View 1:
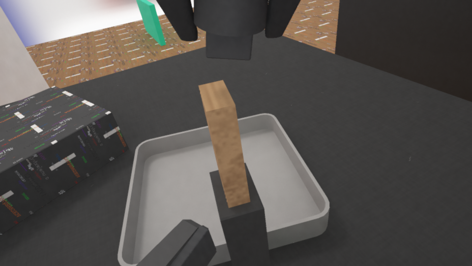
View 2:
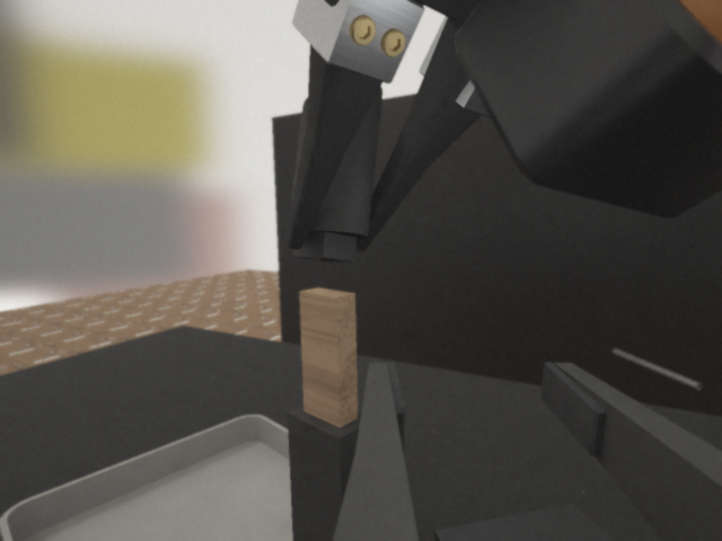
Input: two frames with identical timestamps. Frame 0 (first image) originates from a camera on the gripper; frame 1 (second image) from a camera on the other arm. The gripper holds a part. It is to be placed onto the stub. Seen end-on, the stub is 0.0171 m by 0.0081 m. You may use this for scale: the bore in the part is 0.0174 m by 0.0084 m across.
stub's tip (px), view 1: (215, 94)
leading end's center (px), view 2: (322, 259)
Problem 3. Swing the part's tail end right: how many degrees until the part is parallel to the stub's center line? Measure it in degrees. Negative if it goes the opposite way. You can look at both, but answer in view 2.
-8
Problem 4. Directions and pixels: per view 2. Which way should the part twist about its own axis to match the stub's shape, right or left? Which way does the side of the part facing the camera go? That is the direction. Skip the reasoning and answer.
right
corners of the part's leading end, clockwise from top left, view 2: (292, 257), (322, 257), (355, 262), (322, 261)
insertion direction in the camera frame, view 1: [0.13, 0.80, 0.58]
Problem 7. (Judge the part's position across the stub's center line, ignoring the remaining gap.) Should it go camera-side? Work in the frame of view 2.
Yes.
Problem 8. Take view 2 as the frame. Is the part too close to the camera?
No.
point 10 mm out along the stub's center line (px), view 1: (208, 62)
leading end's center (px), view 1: (228, 49)
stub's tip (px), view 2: (326, 292)
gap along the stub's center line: 9 mm
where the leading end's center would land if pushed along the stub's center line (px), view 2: (323, 286)
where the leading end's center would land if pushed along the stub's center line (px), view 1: (232, 76)
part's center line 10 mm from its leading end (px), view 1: (230, 14)
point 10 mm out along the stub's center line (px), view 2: (325, 260)
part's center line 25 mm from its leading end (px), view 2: (330, 187)
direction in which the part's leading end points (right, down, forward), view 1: [-0.07, 0.85, 0.52]
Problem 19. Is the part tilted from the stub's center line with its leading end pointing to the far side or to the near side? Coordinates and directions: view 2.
near side
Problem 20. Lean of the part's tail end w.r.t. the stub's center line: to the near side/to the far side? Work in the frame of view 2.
far side
